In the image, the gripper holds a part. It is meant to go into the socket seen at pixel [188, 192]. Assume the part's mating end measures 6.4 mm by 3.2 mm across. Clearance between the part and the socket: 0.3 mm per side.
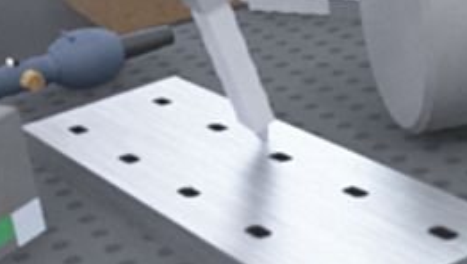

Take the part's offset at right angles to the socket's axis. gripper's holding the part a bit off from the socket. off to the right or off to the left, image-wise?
to the right

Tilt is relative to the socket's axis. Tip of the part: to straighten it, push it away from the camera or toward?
Toward

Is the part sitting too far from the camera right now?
Yes

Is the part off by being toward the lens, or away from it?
Away from the lens, 24 mm.

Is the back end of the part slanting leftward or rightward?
It slants leftward.

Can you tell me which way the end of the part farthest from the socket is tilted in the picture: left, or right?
Left
